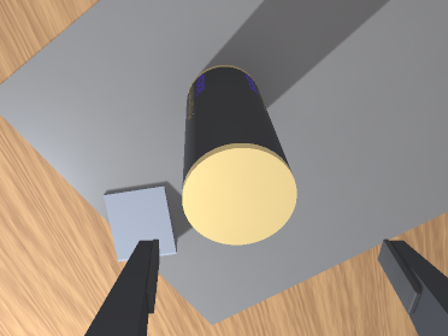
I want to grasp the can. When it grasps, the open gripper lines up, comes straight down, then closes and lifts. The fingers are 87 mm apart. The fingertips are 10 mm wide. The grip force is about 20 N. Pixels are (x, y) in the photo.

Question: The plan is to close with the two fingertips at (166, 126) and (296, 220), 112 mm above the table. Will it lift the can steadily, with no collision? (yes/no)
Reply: yes
